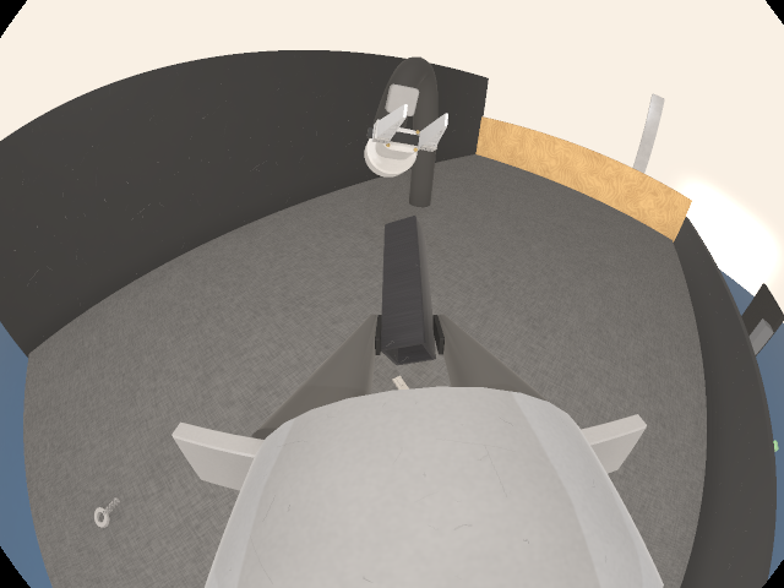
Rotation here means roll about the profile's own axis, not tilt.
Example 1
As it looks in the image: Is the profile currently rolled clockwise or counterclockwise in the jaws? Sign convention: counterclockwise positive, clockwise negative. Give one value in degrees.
21.7
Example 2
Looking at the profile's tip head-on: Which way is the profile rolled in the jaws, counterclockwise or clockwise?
clockwise
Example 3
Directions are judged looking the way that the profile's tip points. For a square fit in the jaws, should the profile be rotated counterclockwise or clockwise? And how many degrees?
clockwise, 21.7 degrees
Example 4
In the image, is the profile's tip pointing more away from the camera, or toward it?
away
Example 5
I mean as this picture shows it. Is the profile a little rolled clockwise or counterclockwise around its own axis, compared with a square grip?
counterclockwise
